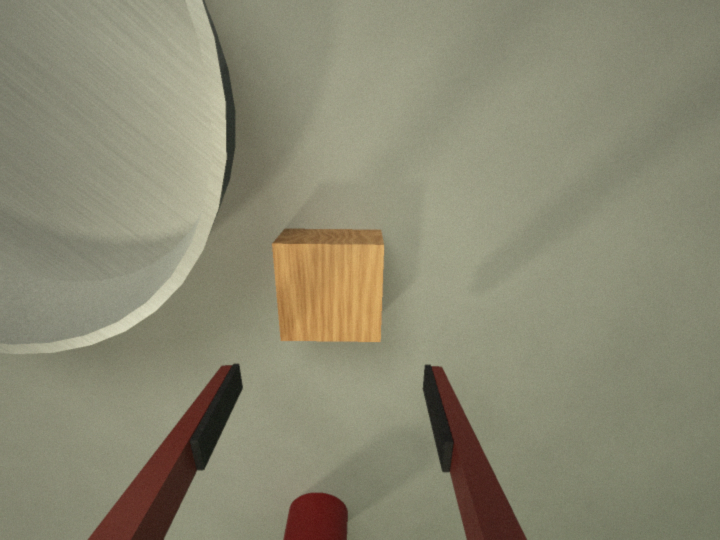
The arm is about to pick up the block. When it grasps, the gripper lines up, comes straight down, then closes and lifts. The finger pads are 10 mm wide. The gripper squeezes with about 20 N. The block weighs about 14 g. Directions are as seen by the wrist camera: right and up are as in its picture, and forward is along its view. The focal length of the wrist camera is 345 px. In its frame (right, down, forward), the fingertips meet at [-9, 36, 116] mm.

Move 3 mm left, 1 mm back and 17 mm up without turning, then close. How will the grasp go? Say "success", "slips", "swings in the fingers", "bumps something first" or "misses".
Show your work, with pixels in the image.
Open fingertips: [233, 326] and [415, 327]
Their height above the table: 21 mm
Way in: clear.
Between the pads: nothing. They close 2 mm short of it.
Answer: misses
